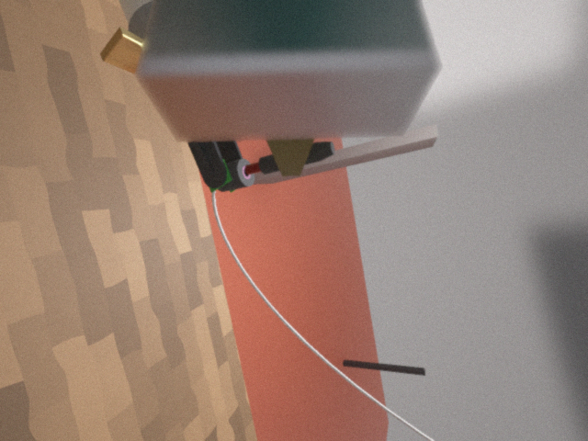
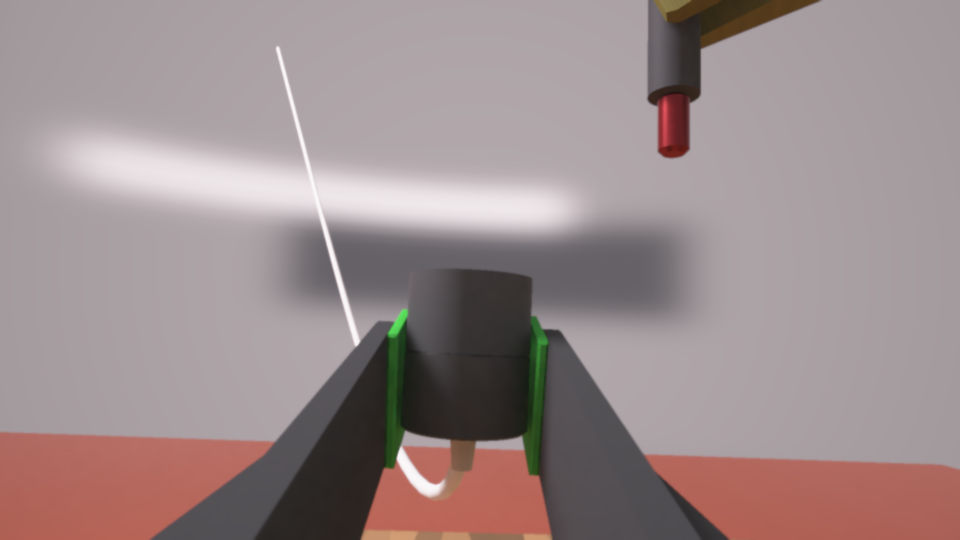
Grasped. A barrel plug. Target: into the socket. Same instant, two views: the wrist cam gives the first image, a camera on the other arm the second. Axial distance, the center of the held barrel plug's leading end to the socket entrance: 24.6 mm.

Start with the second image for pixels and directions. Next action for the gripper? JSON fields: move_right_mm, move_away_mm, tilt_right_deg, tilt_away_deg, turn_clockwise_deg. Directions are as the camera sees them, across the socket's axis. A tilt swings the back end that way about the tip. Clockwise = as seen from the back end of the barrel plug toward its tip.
{"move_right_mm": -33.3, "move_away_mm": -12.8, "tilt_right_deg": 0, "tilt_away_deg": 0, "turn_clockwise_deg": 0}

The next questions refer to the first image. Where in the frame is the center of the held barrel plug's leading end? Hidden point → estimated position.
(246, 170)

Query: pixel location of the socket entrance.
(246, 172)

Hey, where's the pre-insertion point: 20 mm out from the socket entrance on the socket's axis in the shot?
(270, 166)

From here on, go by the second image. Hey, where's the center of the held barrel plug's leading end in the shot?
(673, 154)

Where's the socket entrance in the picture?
(471, 276)

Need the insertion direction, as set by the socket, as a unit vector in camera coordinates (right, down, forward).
[-0.05, 0.99, -0.13]

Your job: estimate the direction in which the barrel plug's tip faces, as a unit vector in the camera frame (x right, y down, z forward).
[-0.05, 0.99, -0.13]

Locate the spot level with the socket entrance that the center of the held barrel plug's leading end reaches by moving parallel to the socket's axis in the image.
(673, 291)

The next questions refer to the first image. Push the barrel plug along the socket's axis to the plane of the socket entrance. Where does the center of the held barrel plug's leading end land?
(213, 178)

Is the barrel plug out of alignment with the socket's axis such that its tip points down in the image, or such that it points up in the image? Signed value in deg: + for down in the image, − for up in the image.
0
